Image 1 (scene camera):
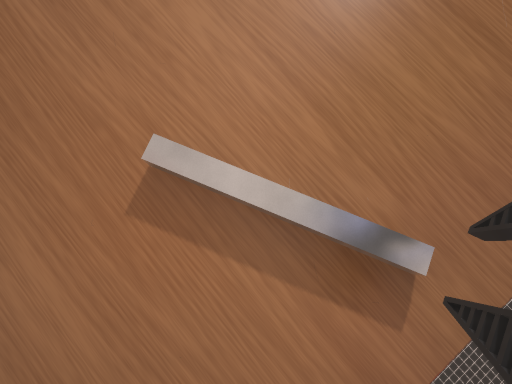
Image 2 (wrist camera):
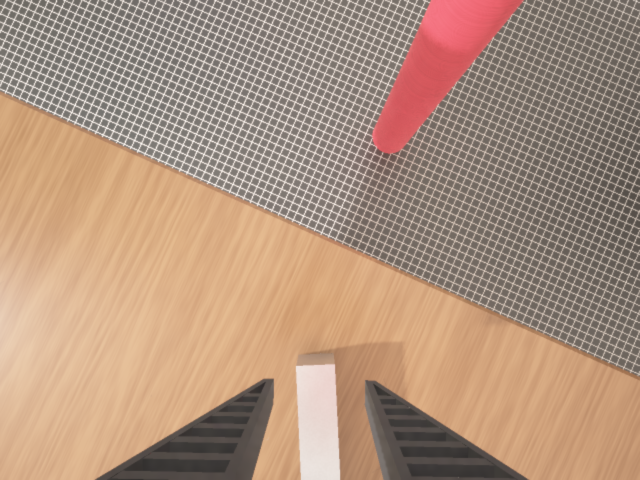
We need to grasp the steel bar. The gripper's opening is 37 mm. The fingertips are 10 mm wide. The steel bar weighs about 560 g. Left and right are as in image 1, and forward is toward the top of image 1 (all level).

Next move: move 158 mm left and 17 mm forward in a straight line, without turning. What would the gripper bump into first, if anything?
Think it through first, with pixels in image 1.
Path of the gripper's tip: (465, 268) to (175, 235)
Height above the table: 51 mm to 51 mm
Nothing is in the way.
Answer: Nothing
